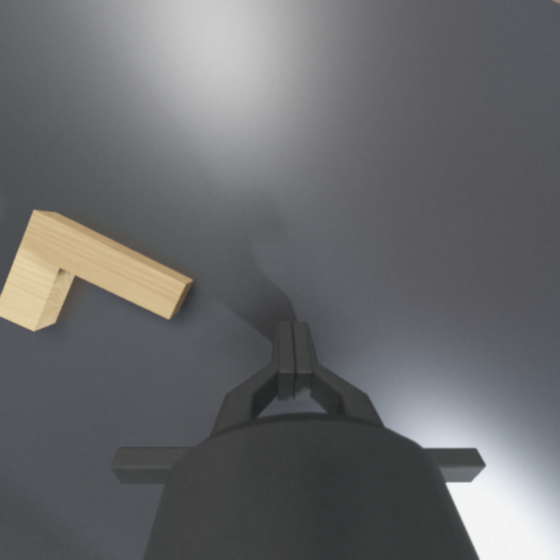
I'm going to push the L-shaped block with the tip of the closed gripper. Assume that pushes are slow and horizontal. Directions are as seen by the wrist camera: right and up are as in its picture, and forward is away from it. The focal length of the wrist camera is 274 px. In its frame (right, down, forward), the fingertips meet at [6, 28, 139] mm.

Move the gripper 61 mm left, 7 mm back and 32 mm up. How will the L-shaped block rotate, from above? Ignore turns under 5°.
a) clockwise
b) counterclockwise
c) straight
b

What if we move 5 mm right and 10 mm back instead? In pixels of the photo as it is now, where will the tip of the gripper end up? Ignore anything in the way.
[302, 339]

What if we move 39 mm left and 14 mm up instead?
[213, 308]
